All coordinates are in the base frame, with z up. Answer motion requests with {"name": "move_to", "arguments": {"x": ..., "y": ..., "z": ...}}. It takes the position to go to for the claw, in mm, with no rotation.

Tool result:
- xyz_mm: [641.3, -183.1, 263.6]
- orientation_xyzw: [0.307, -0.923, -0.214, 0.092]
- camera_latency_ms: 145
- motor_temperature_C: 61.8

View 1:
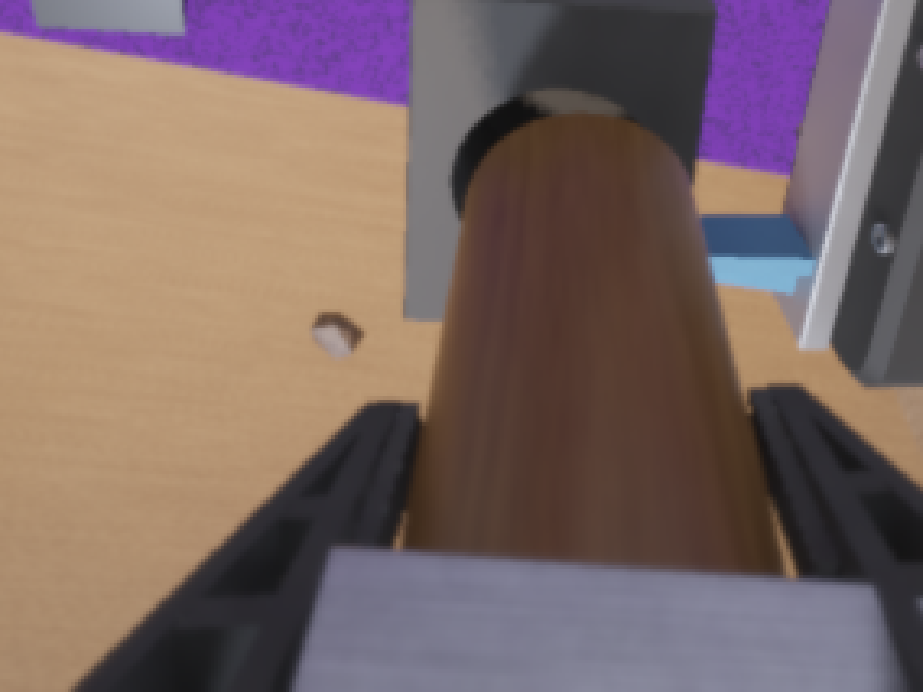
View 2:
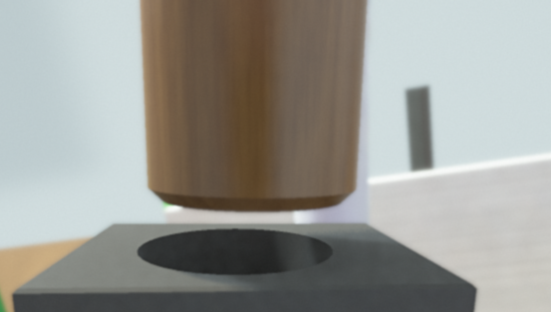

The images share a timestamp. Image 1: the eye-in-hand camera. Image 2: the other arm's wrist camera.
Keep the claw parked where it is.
{"name": "move_to", "arguments": {"x": 641.3, "y": -183.1, "z": 263.6}}
